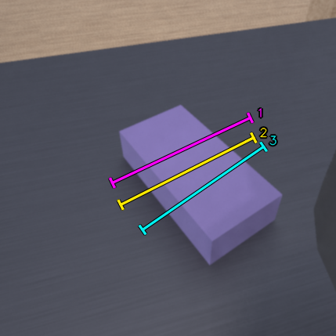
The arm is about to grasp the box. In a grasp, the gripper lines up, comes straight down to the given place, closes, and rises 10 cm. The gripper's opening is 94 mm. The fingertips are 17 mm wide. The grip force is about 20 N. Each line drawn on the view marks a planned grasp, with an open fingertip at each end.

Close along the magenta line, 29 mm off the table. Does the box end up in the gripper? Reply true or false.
false
